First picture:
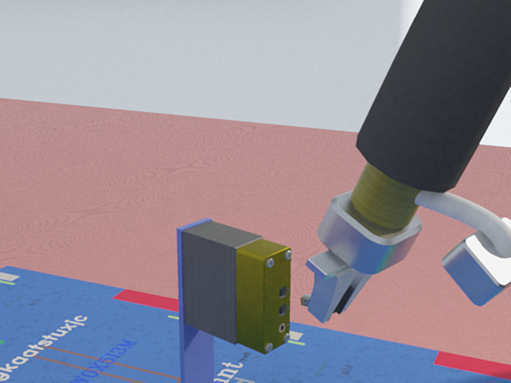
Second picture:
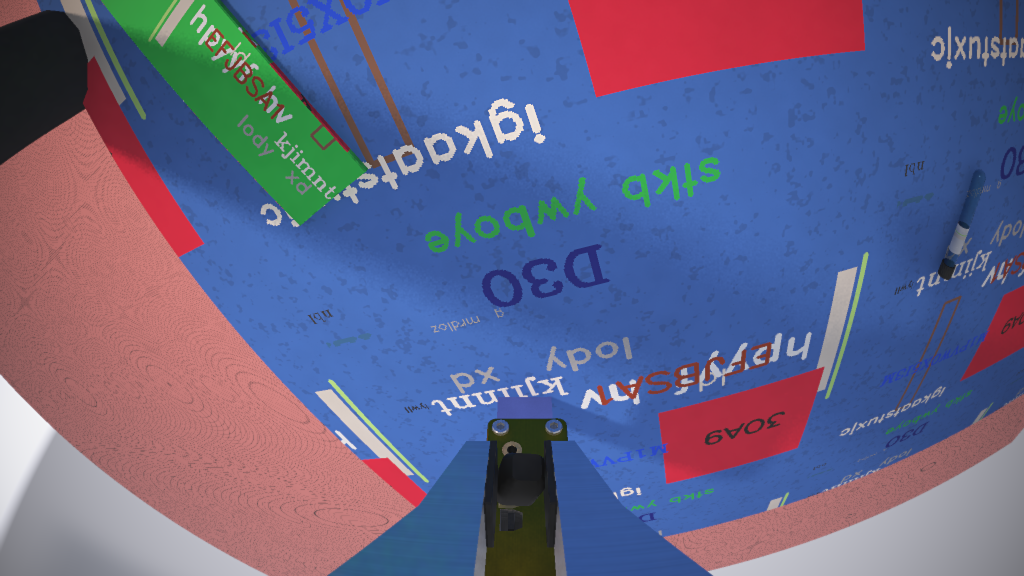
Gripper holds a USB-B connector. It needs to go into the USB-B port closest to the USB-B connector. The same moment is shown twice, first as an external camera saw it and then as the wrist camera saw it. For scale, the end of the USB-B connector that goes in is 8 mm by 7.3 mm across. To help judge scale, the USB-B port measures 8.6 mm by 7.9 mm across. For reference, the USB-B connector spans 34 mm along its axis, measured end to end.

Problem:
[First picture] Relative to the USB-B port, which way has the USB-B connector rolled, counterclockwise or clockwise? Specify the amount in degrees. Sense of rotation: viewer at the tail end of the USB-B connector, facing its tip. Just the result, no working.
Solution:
0.0°
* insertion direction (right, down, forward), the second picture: [0.01, 0.77, 0.63]
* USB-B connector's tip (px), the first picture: (303, 300)
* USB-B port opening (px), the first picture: (282, 292)
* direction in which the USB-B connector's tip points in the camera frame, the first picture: [-0.64, -0.05, 0.77]
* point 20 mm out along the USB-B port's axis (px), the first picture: (303, 299)
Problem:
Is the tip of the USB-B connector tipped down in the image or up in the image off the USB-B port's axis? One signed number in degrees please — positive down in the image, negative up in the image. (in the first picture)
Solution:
5.1
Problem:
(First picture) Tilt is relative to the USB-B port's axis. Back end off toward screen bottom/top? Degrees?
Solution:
Toward screen top, 5.1°
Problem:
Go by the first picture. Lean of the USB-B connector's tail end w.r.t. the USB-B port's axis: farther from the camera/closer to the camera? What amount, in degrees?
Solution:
closer, 12.9°
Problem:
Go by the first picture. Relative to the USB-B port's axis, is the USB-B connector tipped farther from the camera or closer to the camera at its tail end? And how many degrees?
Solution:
closer, 12.9°
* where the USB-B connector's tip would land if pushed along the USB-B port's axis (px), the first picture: (282, 292)
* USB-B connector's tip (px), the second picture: (510, 496)
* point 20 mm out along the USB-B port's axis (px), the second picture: (510, 497)
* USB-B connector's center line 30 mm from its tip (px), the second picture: (524, 471)
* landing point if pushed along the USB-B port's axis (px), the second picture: (511, 519)
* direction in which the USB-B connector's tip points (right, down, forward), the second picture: [-0.13, 0.63, 0.76]
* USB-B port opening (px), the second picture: (511, 520)
